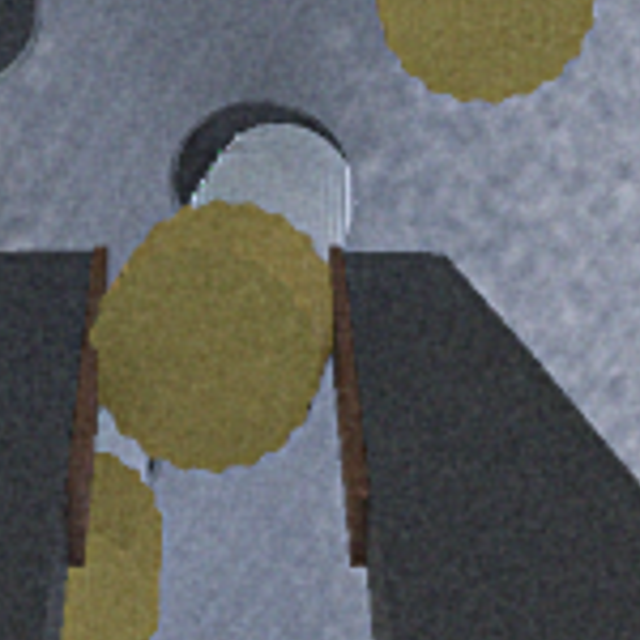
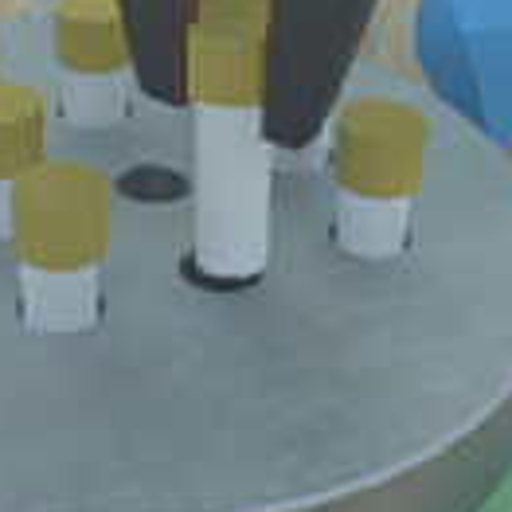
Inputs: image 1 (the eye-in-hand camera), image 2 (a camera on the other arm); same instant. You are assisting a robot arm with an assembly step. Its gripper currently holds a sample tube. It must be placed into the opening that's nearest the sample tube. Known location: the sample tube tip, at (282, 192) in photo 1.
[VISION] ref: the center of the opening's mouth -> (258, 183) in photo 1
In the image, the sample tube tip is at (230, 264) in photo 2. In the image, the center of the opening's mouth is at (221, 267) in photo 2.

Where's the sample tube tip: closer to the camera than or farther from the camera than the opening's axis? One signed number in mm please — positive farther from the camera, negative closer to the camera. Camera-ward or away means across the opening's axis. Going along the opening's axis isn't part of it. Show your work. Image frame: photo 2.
Photo 2: tip at (230, 264), opening at (221, 267)
Photo 1: tip at (282, 192), opening at (258, 183)
Let g be the gap along the axis, d the offset away from photo 2's camera, and s the offset to the right in photo 2
s ≈ 1.4 mm
In photo 2 it looks 0.5 mm out along the axis: 0.82 g + 0.57 d = 0.5
In photo 1 it looks 0.7 mm out along the axis: 0.44 g - 0.79 d - 0.43 s = 0.7
Solving: g = 1.3 mm, d = -0.9 mm
Final answer: -0.9
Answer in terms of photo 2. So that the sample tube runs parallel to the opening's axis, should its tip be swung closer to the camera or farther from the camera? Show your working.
Tip at (230, 264)
30 mm back along its center line: (234, 74)
If it were straight, that would be at (240, 92)
The difference has a component of 23.1 px farther from the camera
At about 3.29 px/mm, that's 23.1 / 3.29 = 7.0 mm
Its tail end leans asin(7.0 / 30) = 13° that way, so its tip points closer to the camera
Final answer: Farther
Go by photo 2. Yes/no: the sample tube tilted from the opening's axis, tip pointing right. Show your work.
Tip at (230, 264)
30 mm back along its center line: (234, 74)
If it were straight, that would be at (240, 92)
The difference has a component of 7.1 px left
At about 6.92 px/mm, that's 7.1 / 6.92 = 1.0 mm
Its tail end leans asin(1.0 / 30) = 2° that way, so its tip points right
Final answer: Yes
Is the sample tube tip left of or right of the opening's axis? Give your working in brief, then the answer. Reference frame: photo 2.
Tip at (230, 264), opening at (221, 267)
Gap along the axis ≈ 1.3 mm
Pushed straight in, it lands at (230, 271)
Its miss has a component of 9.3 px right
Scale that way ≈ 6.5 px/mm
Offset = 9.3 / 6.5 = 1.4 mm
Final answer: Right
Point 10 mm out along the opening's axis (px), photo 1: (260, 245)
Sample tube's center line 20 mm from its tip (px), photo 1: (244, 273)
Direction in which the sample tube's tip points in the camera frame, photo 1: [0.15, -0.14, 0.98]
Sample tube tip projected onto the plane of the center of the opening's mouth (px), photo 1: (281, 184)
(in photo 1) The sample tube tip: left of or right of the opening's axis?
Right
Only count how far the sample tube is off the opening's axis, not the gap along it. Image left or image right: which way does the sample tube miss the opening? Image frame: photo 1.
Image right
